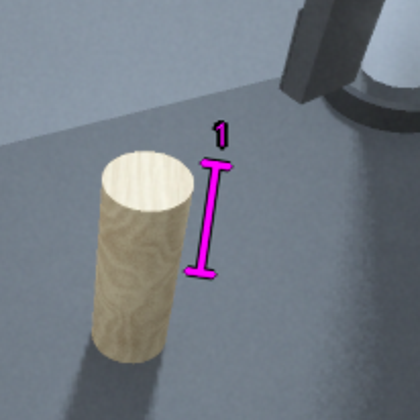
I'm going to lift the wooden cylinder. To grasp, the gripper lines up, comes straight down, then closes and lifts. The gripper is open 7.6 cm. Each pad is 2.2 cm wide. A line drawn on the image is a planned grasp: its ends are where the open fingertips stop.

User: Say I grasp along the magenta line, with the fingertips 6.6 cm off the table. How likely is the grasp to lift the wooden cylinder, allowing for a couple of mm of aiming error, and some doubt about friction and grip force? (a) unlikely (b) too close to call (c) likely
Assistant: a
